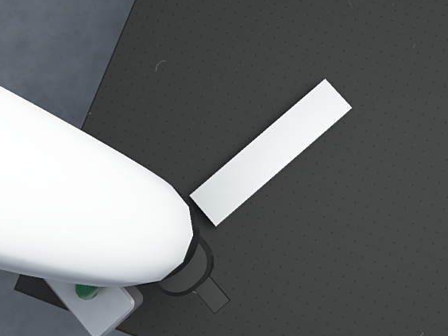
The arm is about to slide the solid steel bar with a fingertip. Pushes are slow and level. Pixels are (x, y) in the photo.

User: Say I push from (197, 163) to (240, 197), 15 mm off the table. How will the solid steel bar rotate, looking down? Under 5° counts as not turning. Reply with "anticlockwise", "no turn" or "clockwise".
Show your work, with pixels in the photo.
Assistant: In the photo, it goes mostly right.
The center of mass is at (271, 153).
The push's line passes below the center of mass.
Pushing right, below the center of mass, turns it counterclockwise.
Answer: anticlockwise
